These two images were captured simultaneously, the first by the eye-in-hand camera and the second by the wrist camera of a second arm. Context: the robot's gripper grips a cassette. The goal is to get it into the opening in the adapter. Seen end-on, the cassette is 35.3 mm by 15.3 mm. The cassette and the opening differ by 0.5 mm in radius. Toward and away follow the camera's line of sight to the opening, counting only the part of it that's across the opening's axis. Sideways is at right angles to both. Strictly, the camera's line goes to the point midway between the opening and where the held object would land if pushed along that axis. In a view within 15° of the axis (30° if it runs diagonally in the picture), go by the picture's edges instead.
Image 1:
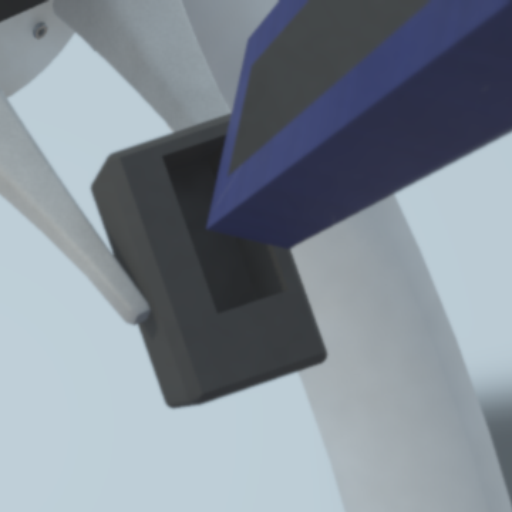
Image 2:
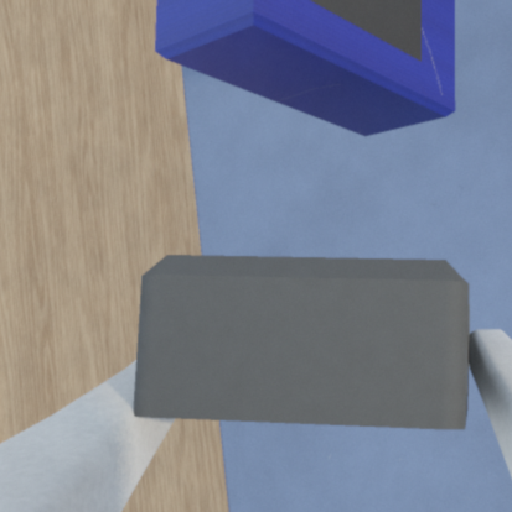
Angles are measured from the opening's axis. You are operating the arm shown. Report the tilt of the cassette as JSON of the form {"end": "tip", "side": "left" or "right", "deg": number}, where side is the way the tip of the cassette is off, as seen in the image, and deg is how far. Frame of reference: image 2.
{"end": "tip", "side": "right", "deg": 2}
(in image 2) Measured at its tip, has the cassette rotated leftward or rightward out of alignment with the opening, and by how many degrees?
Rightward, 2°
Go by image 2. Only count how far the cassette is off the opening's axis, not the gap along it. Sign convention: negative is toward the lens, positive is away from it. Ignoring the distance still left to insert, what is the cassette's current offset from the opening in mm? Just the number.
-7
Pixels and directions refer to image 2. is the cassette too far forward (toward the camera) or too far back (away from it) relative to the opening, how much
too far forward, 7 mm
